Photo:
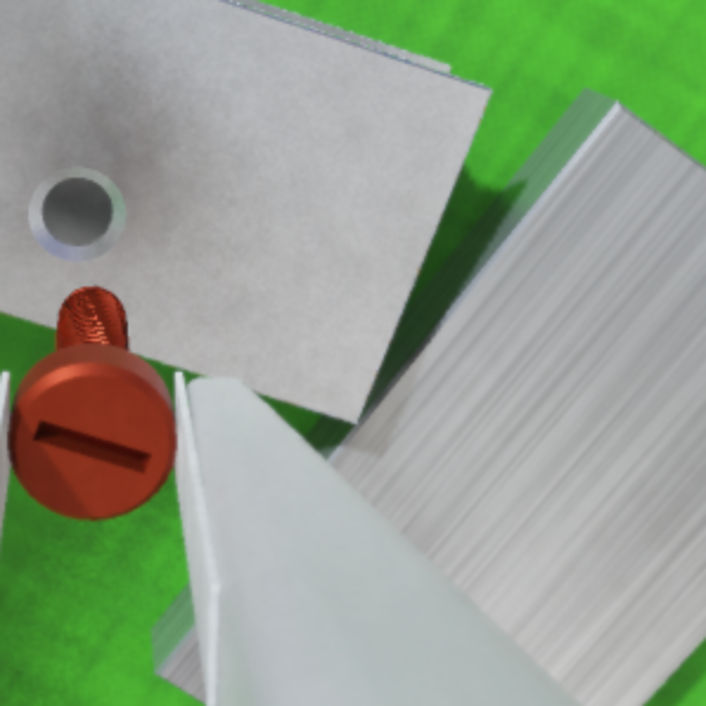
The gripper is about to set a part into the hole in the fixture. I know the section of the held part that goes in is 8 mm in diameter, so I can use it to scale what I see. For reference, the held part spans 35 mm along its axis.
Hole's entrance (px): (77, 214)
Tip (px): (92, 317)
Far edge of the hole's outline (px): (76, 249)
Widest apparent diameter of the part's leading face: 67 px
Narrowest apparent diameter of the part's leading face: 63 px
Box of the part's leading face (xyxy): [58, 285, 125, 349]
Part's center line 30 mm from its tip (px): (92, 425)
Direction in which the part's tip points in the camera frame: [0.00, -0.24, 0.97]
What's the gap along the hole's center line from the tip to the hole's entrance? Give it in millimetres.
Can't tell exactly from nearly end-on: about 6 to 24 mm. A look from the side would settle it.
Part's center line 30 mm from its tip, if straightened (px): (92, 425)
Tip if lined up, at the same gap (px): (75, 260)
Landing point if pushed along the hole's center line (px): (92, 265)
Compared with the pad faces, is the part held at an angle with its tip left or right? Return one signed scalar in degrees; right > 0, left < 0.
0
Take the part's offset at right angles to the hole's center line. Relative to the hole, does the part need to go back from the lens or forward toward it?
Forward toward the lens, 6.8 mm.
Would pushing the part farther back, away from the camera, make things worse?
Yes
